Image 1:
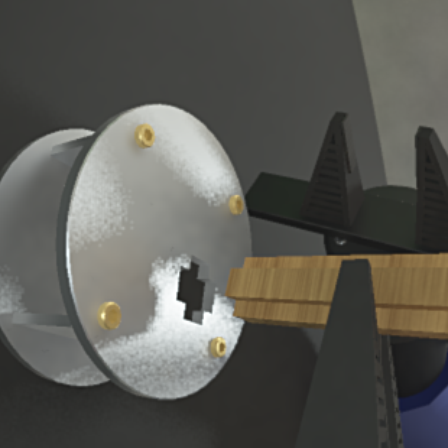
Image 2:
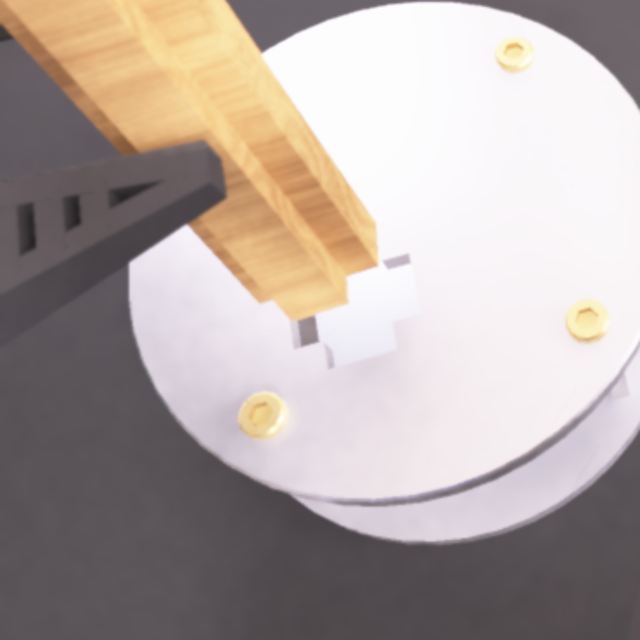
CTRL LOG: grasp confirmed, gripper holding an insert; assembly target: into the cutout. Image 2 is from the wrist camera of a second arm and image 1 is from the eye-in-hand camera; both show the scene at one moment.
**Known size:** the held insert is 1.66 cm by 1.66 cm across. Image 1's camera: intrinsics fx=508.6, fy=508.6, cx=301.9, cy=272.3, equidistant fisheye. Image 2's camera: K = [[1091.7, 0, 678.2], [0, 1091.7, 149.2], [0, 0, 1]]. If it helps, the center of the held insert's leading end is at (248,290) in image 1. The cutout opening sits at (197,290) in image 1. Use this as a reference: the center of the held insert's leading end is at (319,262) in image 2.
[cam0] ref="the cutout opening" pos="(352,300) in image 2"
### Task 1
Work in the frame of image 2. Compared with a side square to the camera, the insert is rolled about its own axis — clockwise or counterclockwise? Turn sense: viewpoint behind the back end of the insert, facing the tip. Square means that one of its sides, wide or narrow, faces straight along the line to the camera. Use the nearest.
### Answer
clockwise

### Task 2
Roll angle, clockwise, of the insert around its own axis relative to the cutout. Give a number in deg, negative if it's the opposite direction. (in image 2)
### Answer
+2

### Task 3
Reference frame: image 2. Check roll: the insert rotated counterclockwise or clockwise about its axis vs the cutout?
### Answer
clockwise

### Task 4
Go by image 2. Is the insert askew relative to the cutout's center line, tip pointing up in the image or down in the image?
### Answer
down

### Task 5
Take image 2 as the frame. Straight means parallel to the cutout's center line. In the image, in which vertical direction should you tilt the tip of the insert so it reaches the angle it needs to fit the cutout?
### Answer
Up

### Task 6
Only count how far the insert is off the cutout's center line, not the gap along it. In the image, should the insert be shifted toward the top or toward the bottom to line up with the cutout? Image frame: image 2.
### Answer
Toward the top

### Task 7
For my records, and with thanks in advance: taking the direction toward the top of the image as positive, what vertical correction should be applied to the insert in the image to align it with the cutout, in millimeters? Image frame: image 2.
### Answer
+0.8 mm
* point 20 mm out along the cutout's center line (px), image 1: (256,290)
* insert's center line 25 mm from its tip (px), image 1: (320,293)
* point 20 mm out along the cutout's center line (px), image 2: (309,248)
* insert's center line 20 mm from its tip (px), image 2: (247,172)
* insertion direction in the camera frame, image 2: [0.02, 0.46, 0.89]
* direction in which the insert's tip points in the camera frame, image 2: [0.19, 0.63, 0.76]
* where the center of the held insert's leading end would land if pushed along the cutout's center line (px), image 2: (354,305)
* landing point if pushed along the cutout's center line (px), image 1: (198,290)

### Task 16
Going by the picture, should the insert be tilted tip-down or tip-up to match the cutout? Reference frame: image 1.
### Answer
tip-down

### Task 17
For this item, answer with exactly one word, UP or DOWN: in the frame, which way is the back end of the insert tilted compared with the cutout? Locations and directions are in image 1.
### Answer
DOWN

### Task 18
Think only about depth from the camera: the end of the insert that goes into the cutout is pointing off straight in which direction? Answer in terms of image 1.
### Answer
Away from the camera
